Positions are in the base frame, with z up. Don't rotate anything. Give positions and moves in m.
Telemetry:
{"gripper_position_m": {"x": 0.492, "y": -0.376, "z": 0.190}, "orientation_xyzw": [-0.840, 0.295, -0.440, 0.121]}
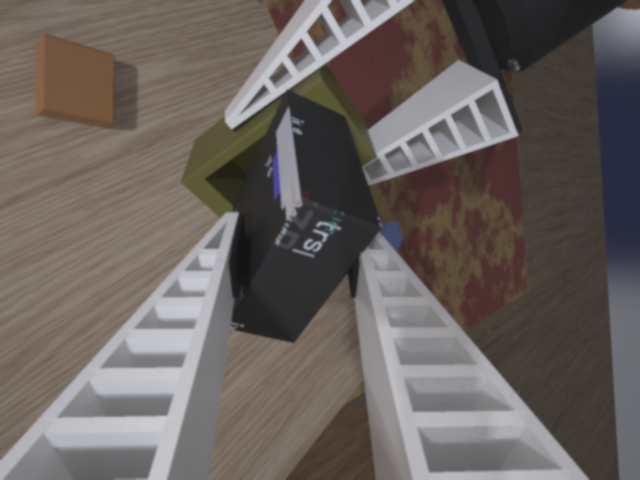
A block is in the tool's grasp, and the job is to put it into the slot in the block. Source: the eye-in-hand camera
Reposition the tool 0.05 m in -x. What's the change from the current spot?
{"x": -0.050, "y": 0.000, "z": 0.000}

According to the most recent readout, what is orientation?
[-0.840, 0.295, -0.440, 0.121]
